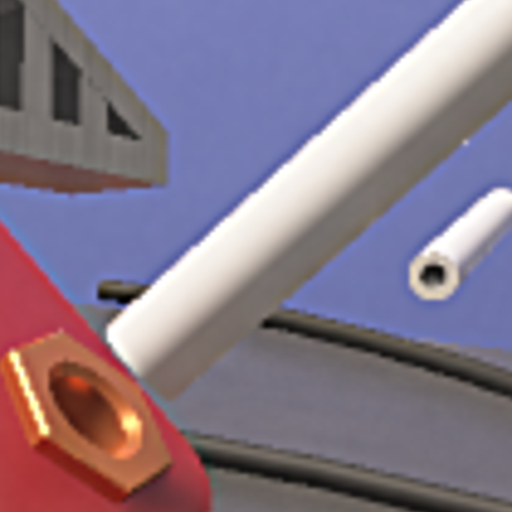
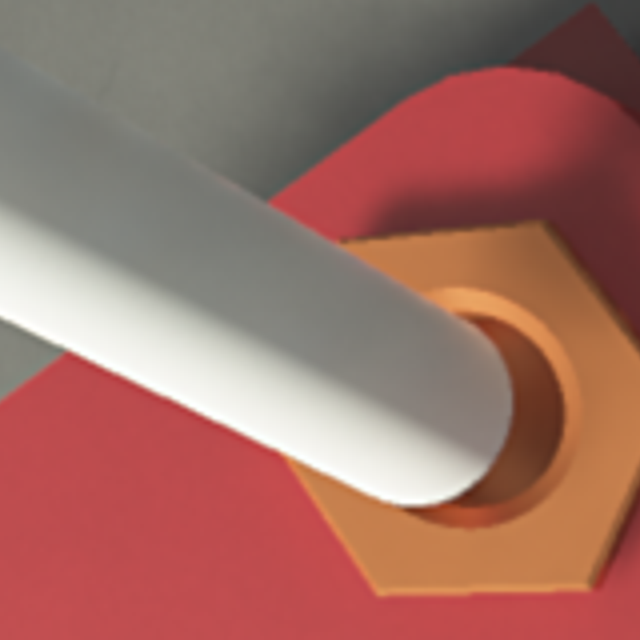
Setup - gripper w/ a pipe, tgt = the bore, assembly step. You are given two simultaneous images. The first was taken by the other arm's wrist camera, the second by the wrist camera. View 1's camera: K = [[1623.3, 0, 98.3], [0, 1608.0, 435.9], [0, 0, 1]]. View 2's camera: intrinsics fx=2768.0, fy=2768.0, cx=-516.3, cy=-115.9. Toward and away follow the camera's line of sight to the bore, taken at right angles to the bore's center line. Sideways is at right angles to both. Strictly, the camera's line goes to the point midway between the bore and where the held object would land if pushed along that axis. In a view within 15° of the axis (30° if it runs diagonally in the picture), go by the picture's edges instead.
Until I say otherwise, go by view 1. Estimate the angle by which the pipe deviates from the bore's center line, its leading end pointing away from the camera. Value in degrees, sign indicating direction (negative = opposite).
-16
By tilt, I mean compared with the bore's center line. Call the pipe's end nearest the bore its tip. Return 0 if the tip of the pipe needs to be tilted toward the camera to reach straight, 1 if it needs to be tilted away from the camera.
1
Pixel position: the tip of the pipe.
(140, 364)
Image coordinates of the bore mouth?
(95, 407)
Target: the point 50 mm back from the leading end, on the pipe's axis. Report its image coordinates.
(436, 99)
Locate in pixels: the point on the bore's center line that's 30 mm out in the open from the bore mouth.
(248, 263)
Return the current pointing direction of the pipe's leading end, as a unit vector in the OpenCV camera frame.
[-0.72, 0.65, 0.24]
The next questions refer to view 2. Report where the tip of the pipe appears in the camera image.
(416, 406)
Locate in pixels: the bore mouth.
(458, 407)
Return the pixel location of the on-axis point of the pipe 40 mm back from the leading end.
(86, 229)
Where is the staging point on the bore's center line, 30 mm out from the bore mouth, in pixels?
(311, 395)
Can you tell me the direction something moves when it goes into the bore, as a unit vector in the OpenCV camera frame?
[0.57, 0.18, 0.80]
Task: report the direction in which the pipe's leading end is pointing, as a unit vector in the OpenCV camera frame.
[0.68, 0.37, 0.64]
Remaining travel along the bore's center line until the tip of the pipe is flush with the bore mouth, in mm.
9.4 mm
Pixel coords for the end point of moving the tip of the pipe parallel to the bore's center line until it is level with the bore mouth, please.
(458, 409)
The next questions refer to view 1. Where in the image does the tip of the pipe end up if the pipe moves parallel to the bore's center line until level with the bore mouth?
(94, 407)
